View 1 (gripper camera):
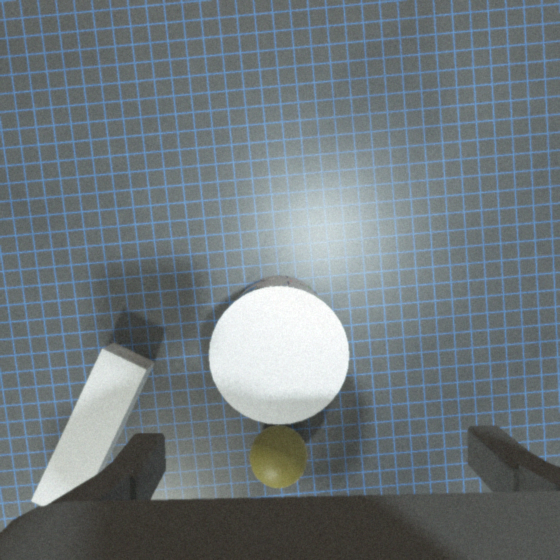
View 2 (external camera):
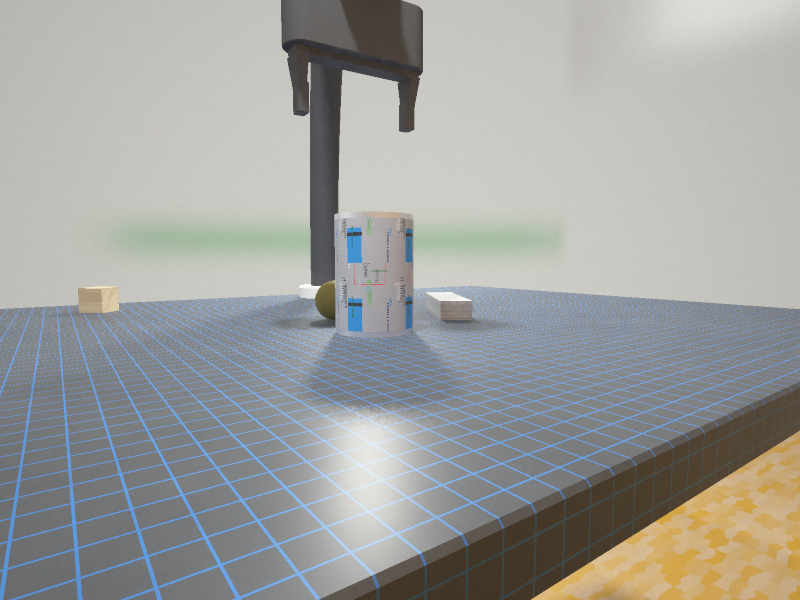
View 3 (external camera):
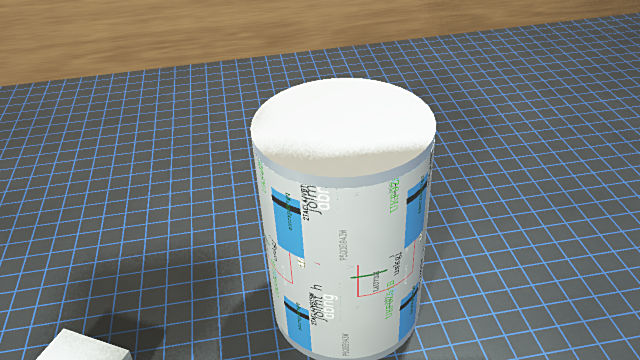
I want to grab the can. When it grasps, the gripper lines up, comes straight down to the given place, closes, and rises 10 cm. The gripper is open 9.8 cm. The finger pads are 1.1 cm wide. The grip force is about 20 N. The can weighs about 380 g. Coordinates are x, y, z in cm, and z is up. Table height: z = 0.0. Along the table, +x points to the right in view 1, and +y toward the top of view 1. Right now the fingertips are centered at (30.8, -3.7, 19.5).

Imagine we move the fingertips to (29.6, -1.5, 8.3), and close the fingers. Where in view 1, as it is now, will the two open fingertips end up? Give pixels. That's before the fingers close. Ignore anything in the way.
(197, 323) and (362, 319)

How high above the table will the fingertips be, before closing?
8.3 cm

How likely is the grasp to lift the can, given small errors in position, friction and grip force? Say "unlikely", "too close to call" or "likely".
likely

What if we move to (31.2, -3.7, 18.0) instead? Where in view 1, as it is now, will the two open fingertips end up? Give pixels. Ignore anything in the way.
(190, 432) and (461, 426)

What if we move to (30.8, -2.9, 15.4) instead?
(194, 386) and (425, 381)
